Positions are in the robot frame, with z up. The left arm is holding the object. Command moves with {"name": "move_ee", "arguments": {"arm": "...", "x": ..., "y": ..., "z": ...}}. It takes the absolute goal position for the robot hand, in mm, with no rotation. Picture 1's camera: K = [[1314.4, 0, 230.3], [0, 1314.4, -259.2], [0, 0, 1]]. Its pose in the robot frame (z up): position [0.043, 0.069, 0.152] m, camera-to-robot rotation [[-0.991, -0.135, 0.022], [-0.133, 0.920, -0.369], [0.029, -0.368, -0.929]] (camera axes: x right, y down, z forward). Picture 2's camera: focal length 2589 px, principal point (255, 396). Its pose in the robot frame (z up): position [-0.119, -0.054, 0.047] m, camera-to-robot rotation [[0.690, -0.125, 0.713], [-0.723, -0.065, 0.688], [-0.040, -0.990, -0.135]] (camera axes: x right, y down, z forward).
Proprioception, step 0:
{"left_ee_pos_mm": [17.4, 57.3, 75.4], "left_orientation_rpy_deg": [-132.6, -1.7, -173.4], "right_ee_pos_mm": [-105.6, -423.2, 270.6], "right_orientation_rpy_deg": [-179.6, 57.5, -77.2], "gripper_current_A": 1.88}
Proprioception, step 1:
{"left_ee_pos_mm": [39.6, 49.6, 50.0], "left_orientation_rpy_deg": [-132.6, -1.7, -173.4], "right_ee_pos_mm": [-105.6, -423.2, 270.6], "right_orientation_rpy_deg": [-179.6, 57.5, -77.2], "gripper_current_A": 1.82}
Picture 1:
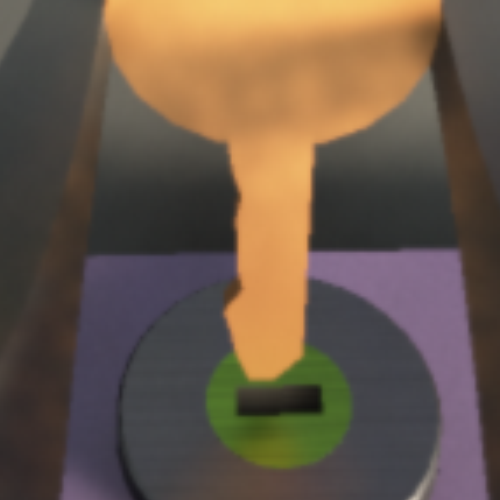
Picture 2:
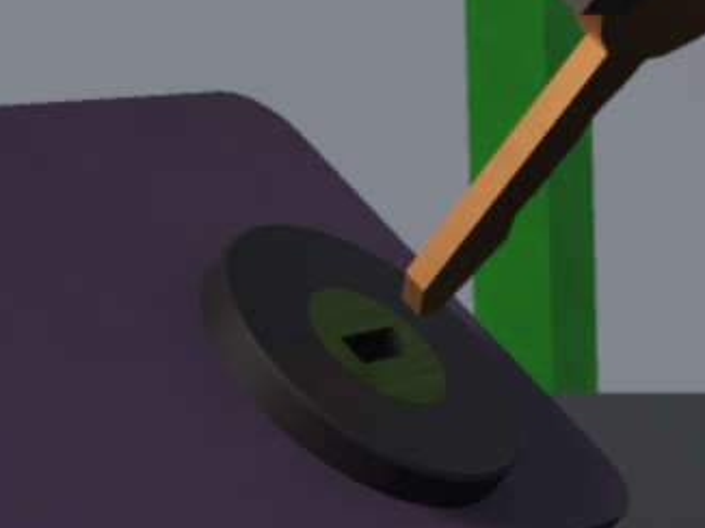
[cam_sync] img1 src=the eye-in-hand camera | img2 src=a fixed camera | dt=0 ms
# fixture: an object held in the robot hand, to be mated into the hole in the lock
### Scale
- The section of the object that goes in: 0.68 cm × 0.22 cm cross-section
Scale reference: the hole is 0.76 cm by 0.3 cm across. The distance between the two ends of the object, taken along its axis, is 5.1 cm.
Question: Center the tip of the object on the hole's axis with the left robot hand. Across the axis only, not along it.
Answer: {"name": "move_ee", "arguments": {"arm": "left", "x": 38.0, "y": 49.4, "z": 50.0}}
